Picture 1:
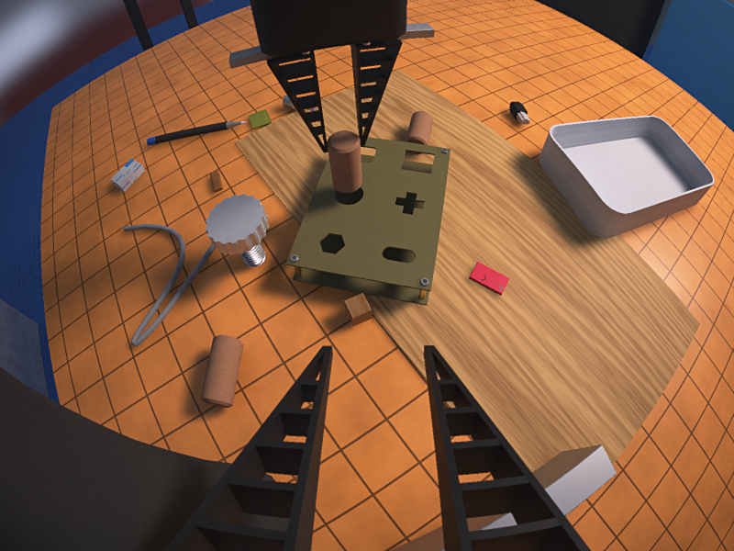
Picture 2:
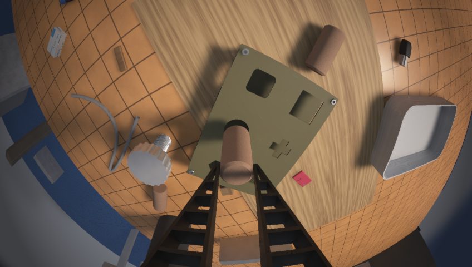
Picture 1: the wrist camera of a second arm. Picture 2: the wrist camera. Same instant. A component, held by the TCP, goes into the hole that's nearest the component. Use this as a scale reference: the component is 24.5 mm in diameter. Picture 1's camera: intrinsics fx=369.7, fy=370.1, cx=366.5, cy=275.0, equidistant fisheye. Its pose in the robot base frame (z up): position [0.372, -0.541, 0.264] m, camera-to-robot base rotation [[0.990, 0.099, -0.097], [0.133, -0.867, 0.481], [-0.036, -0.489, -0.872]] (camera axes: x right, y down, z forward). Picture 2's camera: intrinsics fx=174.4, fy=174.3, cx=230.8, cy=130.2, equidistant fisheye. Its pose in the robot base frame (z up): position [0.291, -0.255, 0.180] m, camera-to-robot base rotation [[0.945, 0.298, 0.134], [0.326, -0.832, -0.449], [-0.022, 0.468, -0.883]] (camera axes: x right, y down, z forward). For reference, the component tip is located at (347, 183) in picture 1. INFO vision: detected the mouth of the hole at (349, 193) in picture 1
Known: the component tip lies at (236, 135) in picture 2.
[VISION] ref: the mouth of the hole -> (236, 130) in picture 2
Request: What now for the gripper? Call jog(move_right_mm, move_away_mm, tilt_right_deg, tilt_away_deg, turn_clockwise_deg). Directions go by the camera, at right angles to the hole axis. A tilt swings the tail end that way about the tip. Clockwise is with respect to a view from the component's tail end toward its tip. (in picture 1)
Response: jog(0.2, -1.2, 0, 4, 0)
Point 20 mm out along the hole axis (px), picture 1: (347, 177)
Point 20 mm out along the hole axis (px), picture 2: (236, 141)
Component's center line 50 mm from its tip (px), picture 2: (236, 174)
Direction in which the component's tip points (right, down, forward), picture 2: [0.02, -0.53, 0.85]
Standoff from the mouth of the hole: 12.2 mm
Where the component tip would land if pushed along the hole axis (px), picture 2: (236, 129)
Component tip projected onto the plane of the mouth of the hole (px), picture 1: (348, 192)
